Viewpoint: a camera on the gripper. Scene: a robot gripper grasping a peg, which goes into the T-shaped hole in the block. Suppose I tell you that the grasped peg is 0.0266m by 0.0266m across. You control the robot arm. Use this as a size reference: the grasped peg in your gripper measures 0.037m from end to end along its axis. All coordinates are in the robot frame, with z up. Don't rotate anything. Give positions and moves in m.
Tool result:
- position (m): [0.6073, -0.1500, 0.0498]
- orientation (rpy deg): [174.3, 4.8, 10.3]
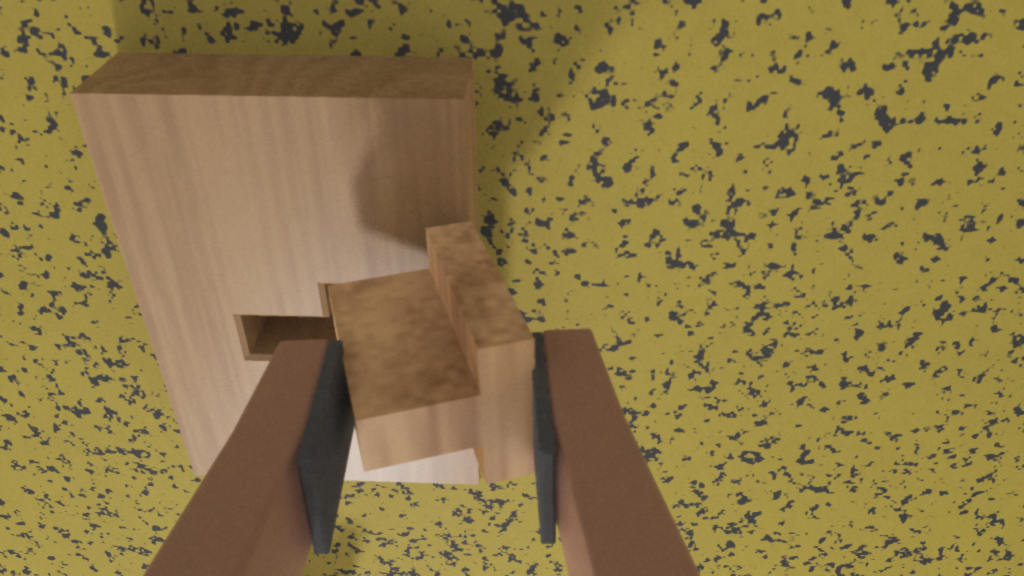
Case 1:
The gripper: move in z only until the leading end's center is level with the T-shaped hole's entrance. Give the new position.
[0.6073, -0.1500, 0.0417]
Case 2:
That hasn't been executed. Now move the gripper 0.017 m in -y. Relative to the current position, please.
[0.0000, -0.0170, 0.0000]
